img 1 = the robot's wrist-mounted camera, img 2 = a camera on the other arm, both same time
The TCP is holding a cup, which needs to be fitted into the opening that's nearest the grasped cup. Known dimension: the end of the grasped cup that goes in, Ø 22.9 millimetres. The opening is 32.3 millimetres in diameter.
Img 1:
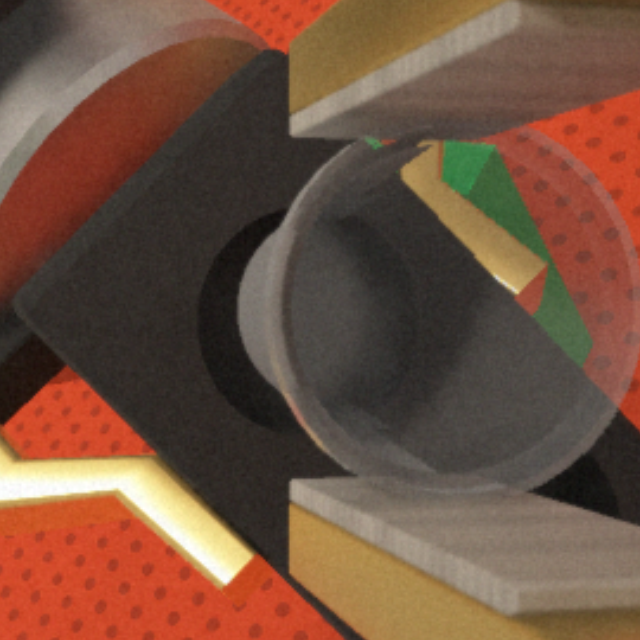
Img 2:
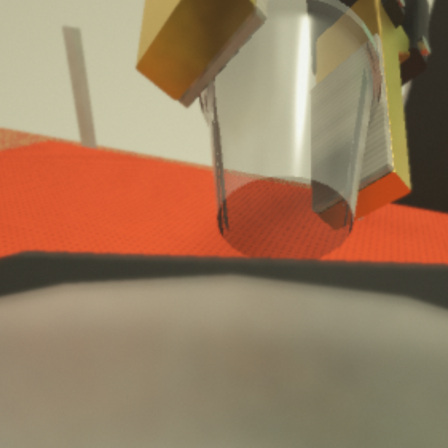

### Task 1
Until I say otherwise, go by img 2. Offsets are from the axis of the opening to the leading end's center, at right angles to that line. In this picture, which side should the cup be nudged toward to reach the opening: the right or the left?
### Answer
It should be nudged toward the left.
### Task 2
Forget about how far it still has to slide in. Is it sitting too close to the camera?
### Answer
Yes
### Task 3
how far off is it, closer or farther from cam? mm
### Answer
closer, 5 mm
